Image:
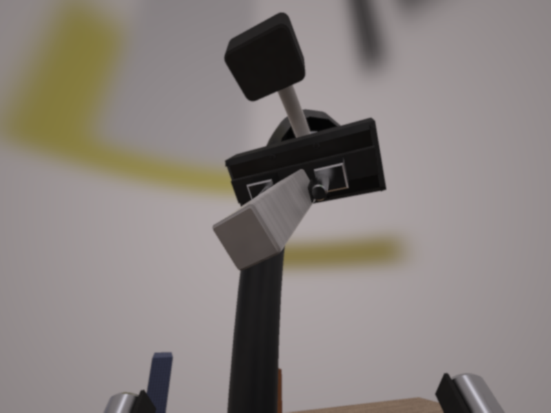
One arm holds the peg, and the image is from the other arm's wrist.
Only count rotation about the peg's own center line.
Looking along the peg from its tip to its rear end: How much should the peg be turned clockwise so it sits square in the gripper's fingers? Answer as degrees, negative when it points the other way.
17

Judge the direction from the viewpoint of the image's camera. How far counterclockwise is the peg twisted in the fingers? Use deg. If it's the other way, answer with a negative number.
17

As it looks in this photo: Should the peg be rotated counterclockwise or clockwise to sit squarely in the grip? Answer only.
Clockwise
